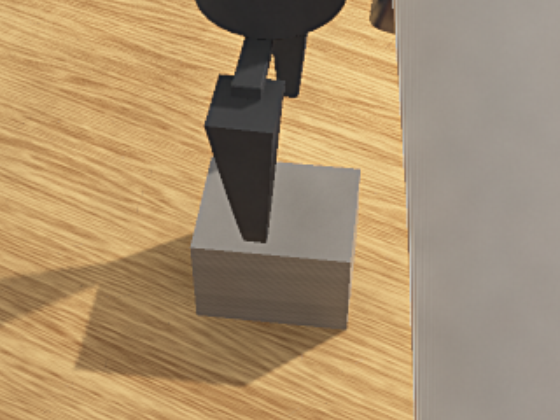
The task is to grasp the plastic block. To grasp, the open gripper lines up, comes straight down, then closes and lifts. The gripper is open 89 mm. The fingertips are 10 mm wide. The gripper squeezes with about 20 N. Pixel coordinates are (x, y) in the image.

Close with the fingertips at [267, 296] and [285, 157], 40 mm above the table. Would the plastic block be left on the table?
No.
